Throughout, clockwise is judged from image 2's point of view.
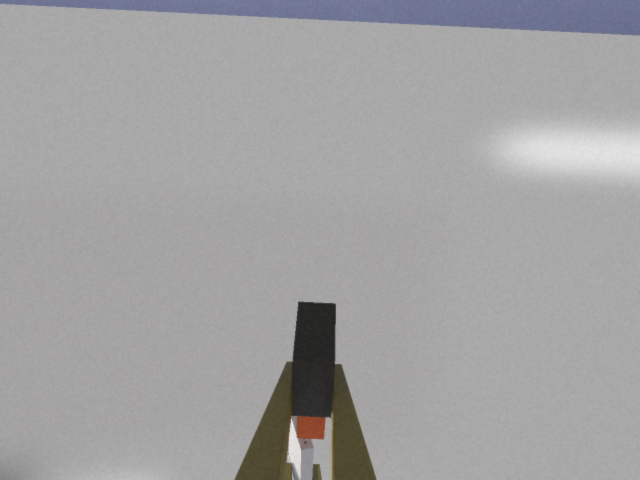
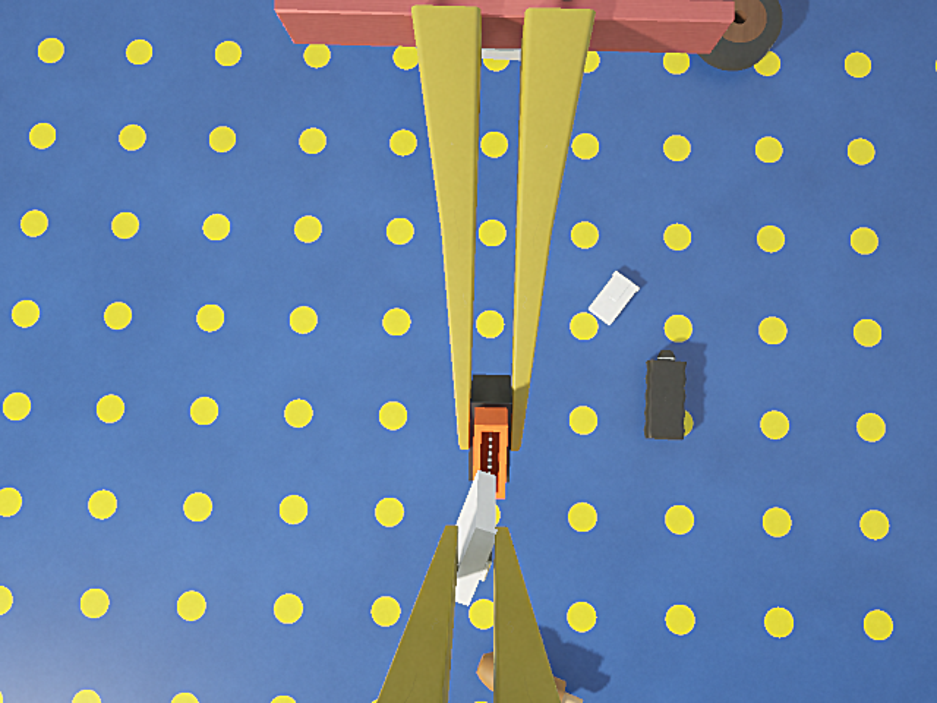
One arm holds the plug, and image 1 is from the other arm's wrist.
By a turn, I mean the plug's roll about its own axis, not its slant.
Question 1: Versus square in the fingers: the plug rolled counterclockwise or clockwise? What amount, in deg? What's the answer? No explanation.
clockwise, 18 deg
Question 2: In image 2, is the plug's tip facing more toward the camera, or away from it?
away
